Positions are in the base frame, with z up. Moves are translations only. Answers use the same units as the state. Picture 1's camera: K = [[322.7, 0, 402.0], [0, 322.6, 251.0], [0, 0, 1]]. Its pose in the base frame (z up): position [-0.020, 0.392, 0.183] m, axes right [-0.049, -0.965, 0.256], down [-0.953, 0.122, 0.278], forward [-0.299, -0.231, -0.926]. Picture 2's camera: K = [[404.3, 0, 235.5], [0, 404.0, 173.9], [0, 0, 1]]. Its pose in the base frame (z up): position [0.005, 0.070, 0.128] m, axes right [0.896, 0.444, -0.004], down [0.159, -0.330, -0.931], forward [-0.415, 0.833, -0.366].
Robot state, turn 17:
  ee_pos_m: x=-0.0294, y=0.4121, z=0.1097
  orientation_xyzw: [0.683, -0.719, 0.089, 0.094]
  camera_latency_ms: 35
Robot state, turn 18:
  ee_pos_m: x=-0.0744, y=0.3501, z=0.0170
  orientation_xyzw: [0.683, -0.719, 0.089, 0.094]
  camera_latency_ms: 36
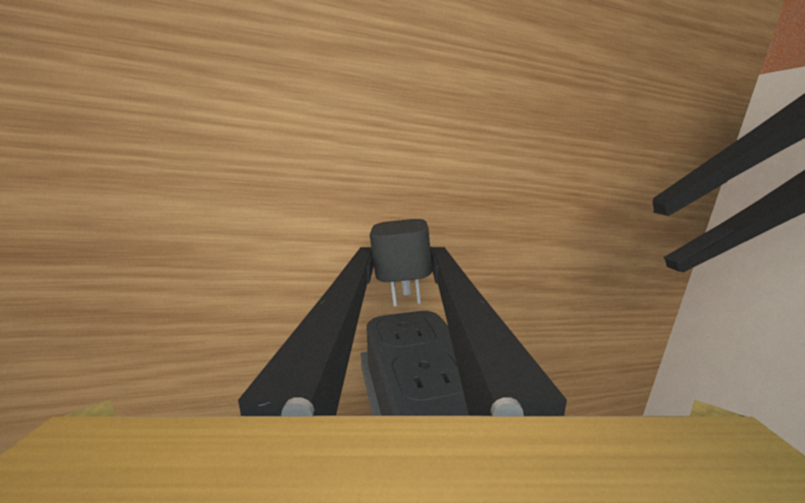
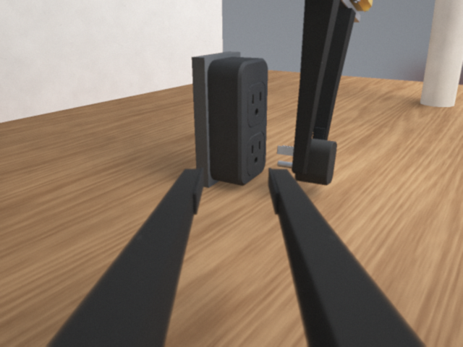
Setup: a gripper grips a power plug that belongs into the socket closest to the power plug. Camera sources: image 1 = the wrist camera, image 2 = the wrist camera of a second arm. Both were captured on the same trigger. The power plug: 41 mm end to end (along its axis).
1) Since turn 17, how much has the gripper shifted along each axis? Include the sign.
x=-0.0450, y=-0.0620, z=-0.0927
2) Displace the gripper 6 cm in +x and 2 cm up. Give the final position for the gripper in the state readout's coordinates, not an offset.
x=-0.0144, y=0.3501, z=0.0370
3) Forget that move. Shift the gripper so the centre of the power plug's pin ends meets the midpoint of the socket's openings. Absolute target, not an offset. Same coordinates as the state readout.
x=-0.0943, y=0.3515, z=0.0155
